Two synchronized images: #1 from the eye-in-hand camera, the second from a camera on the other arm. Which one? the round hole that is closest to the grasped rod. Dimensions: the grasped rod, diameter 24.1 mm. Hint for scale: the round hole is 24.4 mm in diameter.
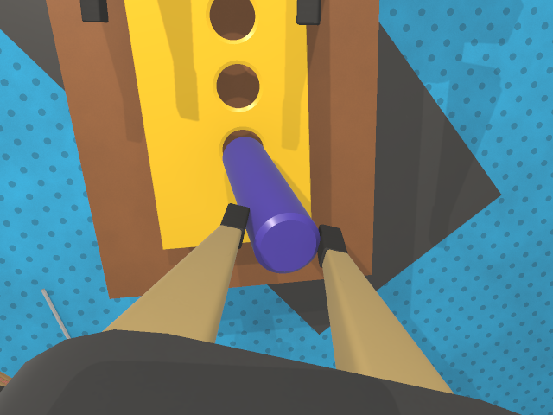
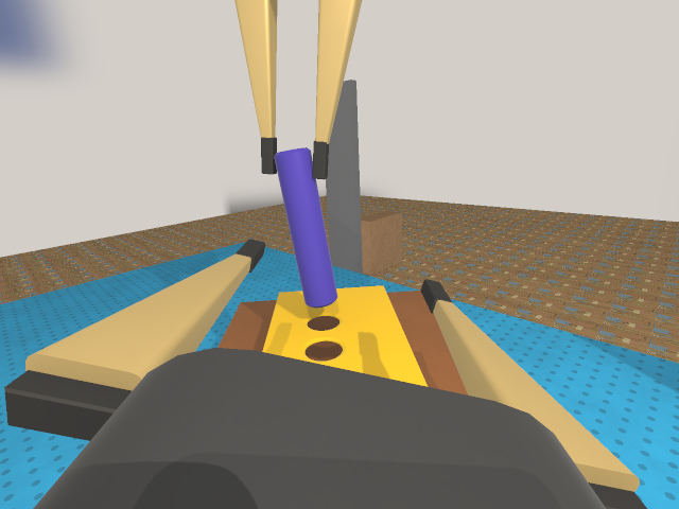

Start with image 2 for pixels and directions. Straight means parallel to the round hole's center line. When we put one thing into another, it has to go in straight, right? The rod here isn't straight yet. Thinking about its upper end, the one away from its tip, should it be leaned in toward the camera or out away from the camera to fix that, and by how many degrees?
In toward the camera, 3 degrees.

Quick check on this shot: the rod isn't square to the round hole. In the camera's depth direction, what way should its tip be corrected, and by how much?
Away from the camera, 3°

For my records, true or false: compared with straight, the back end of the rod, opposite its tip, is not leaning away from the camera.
False

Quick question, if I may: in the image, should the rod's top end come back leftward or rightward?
It should come back 7° rightward.

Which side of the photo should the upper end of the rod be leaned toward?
The right.

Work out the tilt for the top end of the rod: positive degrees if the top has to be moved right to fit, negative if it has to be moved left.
+7°
